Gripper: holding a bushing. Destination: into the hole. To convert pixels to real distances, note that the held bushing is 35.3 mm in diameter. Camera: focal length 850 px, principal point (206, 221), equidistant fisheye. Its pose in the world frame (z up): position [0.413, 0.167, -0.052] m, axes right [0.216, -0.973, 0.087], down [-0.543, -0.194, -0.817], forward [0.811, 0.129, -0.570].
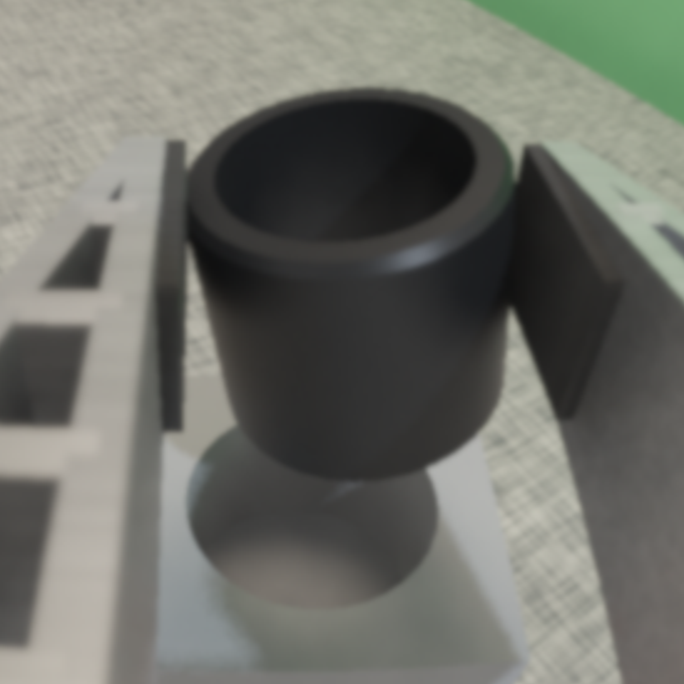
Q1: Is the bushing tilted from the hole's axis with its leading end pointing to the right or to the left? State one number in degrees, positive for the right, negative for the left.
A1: 10

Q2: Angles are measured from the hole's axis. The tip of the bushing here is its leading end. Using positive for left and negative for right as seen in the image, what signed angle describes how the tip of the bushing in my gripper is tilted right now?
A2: -10°

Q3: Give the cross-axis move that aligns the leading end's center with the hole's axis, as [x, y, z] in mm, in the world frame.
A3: [-2.7, 4.0, -0.4]

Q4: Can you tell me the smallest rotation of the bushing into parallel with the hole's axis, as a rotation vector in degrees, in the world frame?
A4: [10, 2, 0]

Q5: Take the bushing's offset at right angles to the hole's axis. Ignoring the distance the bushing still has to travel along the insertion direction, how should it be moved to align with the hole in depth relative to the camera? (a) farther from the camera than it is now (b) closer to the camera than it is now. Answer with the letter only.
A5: b

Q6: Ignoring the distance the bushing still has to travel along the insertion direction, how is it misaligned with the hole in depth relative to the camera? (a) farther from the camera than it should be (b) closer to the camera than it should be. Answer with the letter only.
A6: a

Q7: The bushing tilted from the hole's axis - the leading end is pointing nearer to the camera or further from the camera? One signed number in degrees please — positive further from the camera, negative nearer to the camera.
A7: 3

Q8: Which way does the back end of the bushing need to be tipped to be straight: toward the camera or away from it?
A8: The back end needs to be tipped away from the camera.

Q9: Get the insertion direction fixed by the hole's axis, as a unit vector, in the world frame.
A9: [0.02, -0.09, -1.00]

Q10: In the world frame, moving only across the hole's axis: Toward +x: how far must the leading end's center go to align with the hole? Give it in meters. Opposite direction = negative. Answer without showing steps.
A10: -0.0027

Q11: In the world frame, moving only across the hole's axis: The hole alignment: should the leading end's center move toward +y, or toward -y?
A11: +y

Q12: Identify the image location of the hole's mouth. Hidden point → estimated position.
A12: (313, 499)

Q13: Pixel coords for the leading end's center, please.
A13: (365, 368)

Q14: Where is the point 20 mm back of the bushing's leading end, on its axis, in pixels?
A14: (353, 242)

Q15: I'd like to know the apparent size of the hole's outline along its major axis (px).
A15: 253

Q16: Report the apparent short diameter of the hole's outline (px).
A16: 201

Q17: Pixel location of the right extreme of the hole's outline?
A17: (438, 517)

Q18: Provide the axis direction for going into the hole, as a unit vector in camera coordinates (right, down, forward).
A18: [0.00, 0.82, 0.57]

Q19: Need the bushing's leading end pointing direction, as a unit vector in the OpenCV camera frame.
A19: [0.18, 0.81, 0.56]

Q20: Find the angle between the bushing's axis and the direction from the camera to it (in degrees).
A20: 44

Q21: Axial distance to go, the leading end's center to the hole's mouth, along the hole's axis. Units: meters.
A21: 0.0249 m

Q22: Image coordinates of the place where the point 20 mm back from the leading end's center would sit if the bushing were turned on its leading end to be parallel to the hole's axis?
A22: (385, 239)

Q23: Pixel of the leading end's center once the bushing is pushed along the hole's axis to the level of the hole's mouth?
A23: (343, 489)
